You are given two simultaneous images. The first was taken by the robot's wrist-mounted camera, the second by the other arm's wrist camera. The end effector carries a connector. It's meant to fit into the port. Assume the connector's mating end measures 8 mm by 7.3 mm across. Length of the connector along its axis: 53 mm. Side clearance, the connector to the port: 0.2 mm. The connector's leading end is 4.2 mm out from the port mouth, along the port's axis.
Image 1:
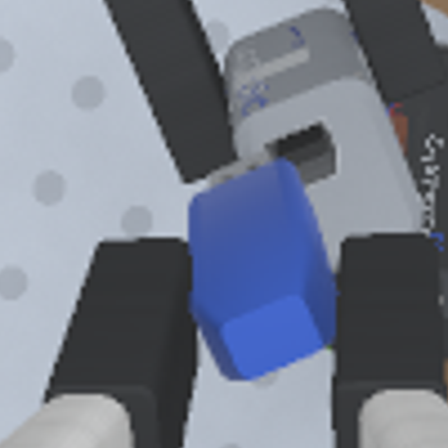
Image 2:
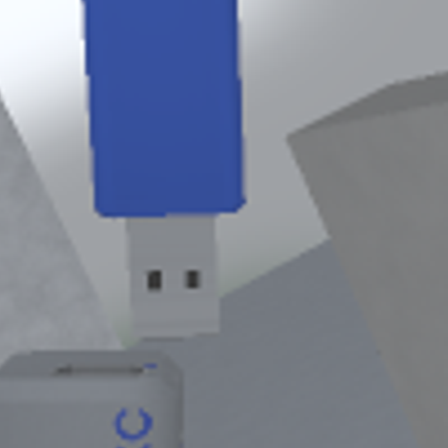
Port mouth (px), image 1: (304, 157)
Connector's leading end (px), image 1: (249, 186)
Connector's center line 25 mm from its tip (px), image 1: (258, 247)
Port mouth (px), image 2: (98, 370)
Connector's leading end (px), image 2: (176, 328)
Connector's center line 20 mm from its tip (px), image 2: (166, 120)
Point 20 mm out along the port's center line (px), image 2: (96, 162)
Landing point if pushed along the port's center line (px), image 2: (177, 371)
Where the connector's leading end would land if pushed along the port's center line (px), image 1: (246, 172)

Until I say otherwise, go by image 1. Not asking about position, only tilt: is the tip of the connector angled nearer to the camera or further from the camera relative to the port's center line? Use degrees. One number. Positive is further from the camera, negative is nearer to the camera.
11

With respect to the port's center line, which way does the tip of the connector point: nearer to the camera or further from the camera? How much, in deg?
11° further

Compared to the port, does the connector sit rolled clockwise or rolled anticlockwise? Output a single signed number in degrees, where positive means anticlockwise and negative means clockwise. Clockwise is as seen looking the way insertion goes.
0
